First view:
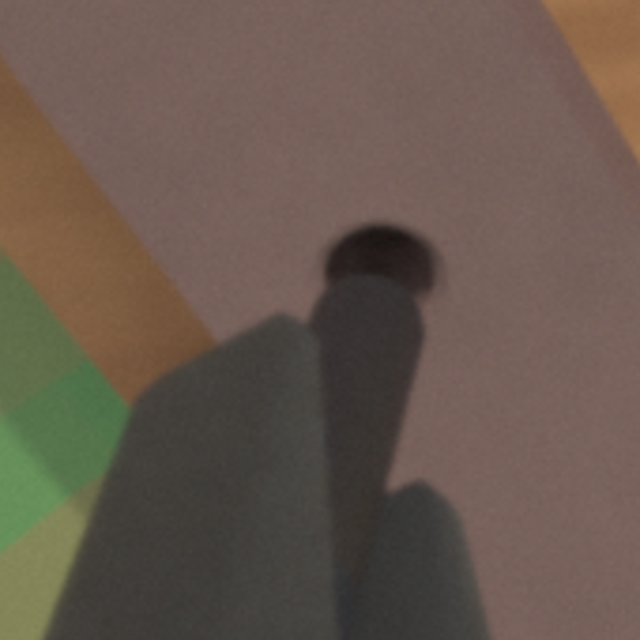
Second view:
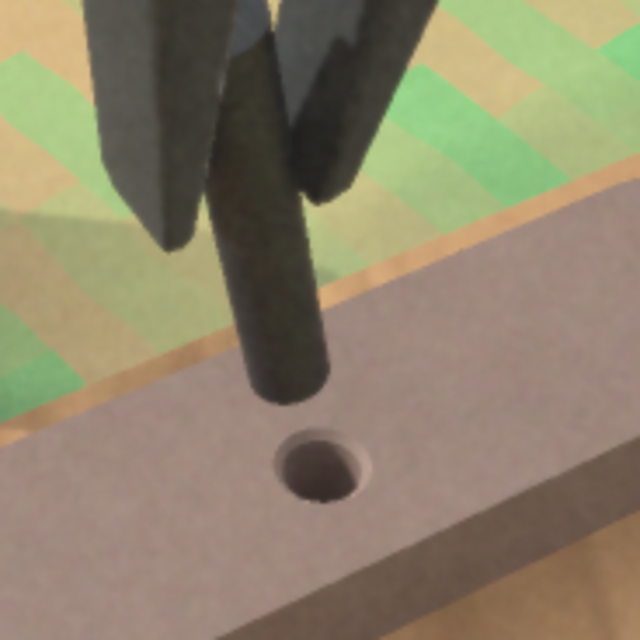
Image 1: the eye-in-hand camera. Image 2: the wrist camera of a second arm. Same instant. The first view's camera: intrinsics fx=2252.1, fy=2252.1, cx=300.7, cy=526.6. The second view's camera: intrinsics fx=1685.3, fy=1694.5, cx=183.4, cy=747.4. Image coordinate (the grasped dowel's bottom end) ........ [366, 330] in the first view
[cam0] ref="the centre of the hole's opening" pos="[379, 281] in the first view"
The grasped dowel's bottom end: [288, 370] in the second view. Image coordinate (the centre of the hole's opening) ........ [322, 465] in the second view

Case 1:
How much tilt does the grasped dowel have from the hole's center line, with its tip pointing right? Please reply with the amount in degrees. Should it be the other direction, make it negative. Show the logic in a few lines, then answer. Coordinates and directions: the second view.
Tip at [288, 370]
20 mm back along its center line: [249, 177]
If it were straight, that would be at [308, 150]
The difference has a component of 55.8 px left
At about 15.61 px/mm, that's 55.8 / 15.61 = 3.6 mm
Its back end leans asin(3.6 / 20) = 10° that way, so its tip points right
=> 10
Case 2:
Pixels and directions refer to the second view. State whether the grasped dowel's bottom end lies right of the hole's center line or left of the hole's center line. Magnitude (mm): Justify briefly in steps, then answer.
Tip at [288, 370], hole at [322, 465]
Gap along the axis ≈ 11.4 mm
Pushed straight in, it lands at [279, 471]
Its miss has a component of 41.5 px left
Scale that way ≈ 12.47 px/mm
Offset = 41.5 / 12.47 = 3.3 mm
=> Left, 3.3 mm
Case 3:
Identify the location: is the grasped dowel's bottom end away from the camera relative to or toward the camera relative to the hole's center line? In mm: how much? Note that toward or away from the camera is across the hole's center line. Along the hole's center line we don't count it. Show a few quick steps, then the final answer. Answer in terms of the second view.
The second view: tip at [288, 370], hole at [322, 465]
The first view: tip at [366, 330], hole at [379, 281]
Let g be the gap along the axis, d the offset away from the second view's camera, and s the offset to the right in the second view
s ≈ -3.3 mm
In the second view it looks 6.6 mm out along the axis: 0.65 g + 0.76 d + 0.01 s = 6.6
In the first view it looks -0.7 mm across the axis (right is positive): 1.0 d - 0.1 s = -0.7
Solving: g = 11.4 mm, d = -1.0 mm
=> Toward, 1.0 mm
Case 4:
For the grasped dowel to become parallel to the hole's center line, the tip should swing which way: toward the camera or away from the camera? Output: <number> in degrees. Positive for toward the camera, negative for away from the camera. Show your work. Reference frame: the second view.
If it were straight, the grasped dowel would be seen about 44° from end-on
It's seen about 38° from end-on
Its back end leans 44 - 38 = 6° toward the camera, so its tip points away from the camera
=> 6
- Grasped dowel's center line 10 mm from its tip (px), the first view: [344, 397]
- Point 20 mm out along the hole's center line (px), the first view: [380, 475]
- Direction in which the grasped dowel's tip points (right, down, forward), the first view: [0.13, -0.41, 0.90]
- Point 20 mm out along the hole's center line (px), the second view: [345, 277]
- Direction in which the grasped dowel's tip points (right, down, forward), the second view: [0.18, 0.42, 0.89]
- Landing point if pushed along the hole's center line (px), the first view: [367, 229]
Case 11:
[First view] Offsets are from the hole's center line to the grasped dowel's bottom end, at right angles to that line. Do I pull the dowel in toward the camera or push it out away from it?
Push it out away from the camera, 3.4 mm.
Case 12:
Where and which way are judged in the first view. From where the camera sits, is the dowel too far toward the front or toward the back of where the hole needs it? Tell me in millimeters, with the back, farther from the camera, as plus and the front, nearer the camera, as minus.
-3.4 mm
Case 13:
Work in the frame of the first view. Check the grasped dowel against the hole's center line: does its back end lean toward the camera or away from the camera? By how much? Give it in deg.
Toward, 11°
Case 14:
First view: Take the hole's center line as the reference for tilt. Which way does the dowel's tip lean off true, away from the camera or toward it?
Away
